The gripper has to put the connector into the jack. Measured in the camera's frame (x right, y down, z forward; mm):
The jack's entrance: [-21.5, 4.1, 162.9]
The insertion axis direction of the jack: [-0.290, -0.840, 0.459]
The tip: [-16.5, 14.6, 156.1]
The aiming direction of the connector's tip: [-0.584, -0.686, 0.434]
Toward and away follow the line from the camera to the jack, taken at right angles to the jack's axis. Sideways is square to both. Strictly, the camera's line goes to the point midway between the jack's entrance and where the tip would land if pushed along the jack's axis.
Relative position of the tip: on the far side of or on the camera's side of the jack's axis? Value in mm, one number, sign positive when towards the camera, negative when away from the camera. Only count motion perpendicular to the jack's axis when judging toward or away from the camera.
0.9
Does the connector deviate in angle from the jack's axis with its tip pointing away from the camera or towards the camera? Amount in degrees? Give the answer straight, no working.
3° away
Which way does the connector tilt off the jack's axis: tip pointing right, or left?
left
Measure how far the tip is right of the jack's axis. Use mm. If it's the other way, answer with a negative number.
1.1
